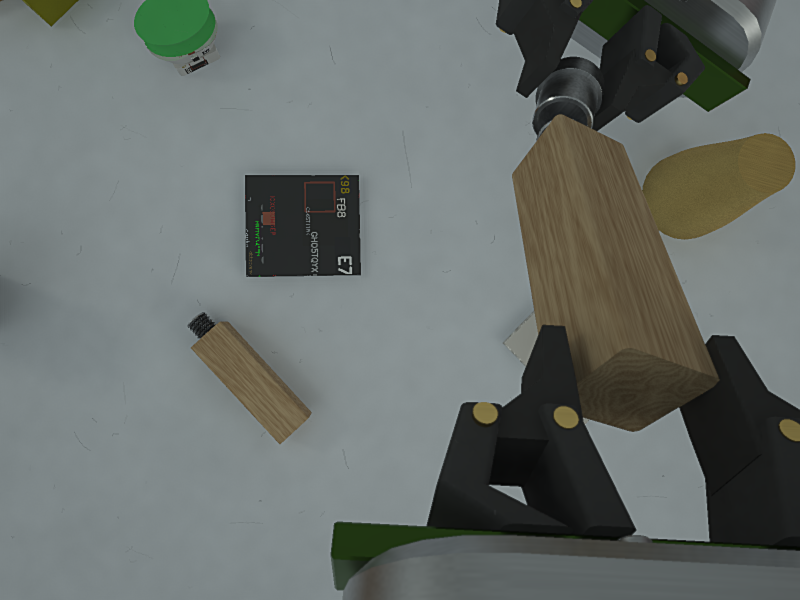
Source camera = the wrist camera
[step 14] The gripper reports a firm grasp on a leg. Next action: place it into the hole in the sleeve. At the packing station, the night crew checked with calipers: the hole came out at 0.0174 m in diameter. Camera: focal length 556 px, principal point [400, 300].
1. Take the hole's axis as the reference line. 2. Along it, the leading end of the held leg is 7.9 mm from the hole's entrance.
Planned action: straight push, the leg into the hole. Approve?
Not yet. Swing the leg's back end 16° to the left and 4° further from the camera, pivoting on its leading end. Then push it straight in.
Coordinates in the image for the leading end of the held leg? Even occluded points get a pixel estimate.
[559, 137]
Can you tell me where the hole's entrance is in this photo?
[561, 123]
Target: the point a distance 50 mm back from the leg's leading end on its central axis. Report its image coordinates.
[586, 233]
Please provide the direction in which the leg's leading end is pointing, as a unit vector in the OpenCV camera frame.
[0.03, -0.75, 0.66]
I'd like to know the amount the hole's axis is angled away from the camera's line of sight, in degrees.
34°
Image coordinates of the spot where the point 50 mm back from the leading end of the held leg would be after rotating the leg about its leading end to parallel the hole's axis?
[534, 237]
